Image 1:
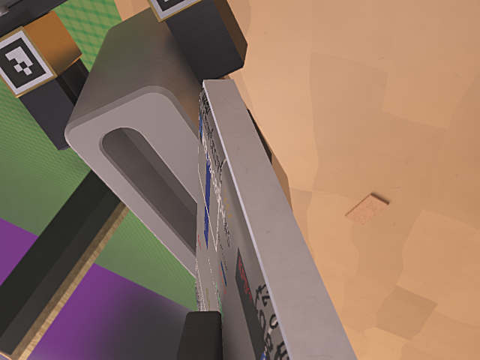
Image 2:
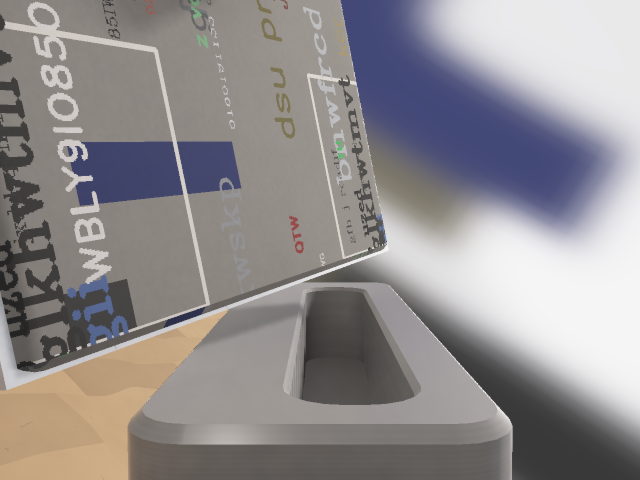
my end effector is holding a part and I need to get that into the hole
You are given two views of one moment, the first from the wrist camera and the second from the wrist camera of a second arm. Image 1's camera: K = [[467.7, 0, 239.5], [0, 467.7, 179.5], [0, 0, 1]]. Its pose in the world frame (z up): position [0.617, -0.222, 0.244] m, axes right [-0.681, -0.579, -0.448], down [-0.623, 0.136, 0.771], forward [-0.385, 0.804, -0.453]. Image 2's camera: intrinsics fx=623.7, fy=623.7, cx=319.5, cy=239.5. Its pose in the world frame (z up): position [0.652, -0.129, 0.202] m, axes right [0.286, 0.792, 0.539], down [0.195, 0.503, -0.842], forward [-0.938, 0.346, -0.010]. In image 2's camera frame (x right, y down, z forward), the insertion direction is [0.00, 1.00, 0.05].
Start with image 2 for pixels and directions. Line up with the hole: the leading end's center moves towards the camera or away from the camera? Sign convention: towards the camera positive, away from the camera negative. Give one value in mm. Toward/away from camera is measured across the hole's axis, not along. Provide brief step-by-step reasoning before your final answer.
Image 2: leading end at (252, 295), hole at (340, 320)
Image 1: leading end at (212, 206), hole at (191, 224)
Let g be the gap along the axis, d the offset away from image 2's camera, and s the offset to the right in image 2
s ≈ -13.8 mm
In image 2 it looks 3.8 mm out along the axis: 0.98 g + 0.18 d + 0.01 s = 3.8
In image 1 it looks 6.1 mm across the axis (right is positive): 0.58 d - 0.82 s = 6.1
Solving: g = 5.7 mm, d = -9.0 mm
Answer: -9.0

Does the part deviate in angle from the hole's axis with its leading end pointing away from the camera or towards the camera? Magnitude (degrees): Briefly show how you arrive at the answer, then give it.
If it were straight, the part would be seen about 82° from end-on
It's seen about 84° from end-on
Its back end leans 84 - 82 = 2° away from the camera, so its leading end points towards the camera
Answer: Towards, 2°

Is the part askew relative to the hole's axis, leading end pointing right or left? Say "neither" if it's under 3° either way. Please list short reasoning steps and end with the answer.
Leading end at (252, 295)
30 mm back along its center line: (212, 97)
If it were straight, that would be at (251, 93)
The difference has a component of 39.3 px left
At about 6.78 px/mm, that's 39.3 / 6.78 = 5.8 mm
Its back end leans asin(5.8 / 30) = 11° that way, so its leading end points right
Answer: Right

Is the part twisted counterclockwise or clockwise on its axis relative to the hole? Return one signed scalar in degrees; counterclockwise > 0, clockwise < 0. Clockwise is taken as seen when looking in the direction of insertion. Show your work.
Across its leading end, its midline runs from (232, 297) to (273, 292)
Matched to the hole, that would run from (226, 300) to (278, 290)
So it's rolled about 31° clockwise
Answer: -31

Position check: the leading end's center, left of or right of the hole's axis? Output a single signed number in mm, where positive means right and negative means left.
-13.8
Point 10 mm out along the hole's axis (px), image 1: (189, 247)
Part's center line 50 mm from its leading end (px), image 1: (246, 348)
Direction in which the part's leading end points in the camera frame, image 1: [-0.20, -0.59, 0.78]
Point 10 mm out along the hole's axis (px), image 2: (340, 260)
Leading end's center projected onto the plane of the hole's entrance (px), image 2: (252, 332)
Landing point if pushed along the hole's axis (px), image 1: (212, 193)
